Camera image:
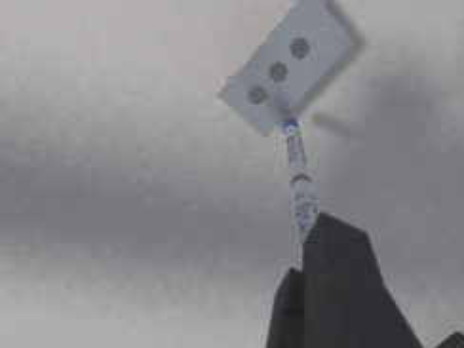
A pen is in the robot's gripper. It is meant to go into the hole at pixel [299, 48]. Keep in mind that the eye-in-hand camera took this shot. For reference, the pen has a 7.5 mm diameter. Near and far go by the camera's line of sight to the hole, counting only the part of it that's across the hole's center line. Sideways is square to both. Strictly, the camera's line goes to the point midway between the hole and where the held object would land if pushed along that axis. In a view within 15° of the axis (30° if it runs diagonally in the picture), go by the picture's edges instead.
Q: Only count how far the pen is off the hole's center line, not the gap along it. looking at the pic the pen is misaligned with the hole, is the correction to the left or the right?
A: to the right
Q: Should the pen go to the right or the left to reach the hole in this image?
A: The right
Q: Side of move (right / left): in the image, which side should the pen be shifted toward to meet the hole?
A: Right
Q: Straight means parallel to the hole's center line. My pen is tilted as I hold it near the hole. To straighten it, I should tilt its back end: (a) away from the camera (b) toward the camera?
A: a
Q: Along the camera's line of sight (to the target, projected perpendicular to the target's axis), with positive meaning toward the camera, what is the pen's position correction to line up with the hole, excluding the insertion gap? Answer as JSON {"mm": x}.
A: {"mm": 23.4}
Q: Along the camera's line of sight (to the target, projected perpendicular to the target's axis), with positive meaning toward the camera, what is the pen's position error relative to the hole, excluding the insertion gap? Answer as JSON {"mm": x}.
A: {"mm": -23.4}
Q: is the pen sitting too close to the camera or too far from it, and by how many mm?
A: too far from the camera, 23.4 mm
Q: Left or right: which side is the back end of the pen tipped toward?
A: Left
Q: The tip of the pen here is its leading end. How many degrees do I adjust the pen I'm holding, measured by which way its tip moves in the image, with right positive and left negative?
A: -4°
